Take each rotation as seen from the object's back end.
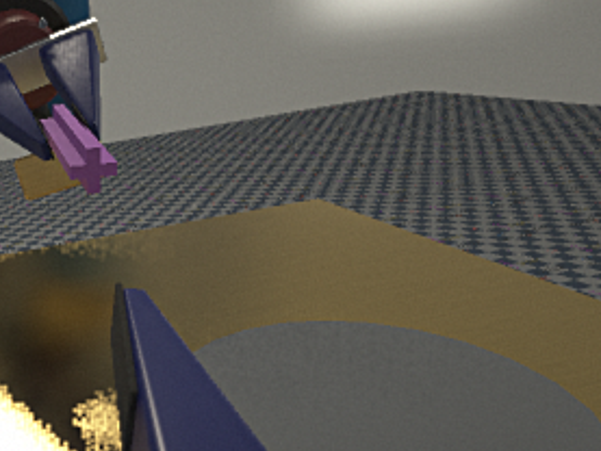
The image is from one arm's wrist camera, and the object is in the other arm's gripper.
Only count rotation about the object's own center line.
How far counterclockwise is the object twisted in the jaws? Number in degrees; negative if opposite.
16
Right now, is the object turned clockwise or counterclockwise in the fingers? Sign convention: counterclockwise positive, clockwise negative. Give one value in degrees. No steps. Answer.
16
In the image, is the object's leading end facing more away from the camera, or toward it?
Toward
